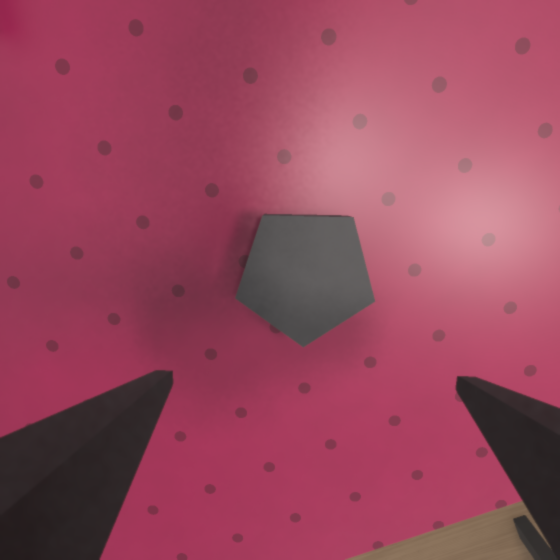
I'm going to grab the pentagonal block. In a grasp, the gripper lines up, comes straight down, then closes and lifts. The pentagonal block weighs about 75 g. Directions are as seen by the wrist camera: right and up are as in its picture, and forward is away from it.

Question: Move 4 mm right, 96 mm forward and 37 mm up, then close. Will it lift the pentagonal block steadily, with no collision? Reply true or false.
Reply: true

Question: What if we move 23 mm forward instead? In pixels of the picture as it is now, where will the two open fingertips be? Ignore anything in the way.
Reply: [190, 361] and [427, 365]

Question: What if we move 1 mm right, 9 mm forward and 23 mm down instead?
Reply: [182, 435] and [445, 441]

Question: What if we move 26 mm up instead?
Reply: [173, 297] and [456, 302]

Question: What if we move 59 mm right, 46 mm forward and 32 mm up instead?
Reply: [332, 278] and [537, 282]
